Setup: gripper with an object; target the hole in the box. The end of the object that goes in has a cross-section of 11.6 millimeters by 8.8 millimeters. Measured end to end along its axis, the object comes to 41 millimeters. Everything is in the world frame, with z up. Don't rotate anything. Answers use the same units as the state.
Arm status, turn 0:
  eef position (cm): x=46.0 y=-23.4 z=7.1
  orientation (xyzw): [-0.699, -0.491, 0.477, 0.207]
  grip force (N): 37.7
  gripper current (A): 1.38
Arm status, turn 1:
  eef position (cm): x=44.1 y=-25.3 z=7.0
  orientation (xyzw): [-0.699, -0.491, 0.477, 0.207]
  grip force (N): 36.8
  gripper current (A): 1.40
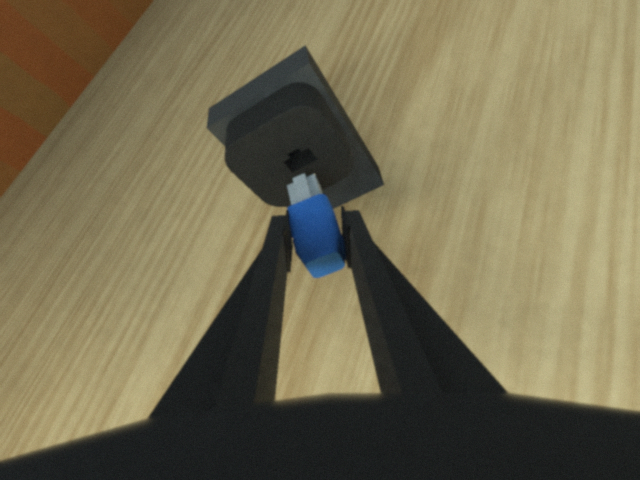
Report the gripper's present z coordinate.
7.0
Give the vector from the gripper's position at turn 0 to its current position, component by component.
x=-1.9 y=-1.9 z=-0.1
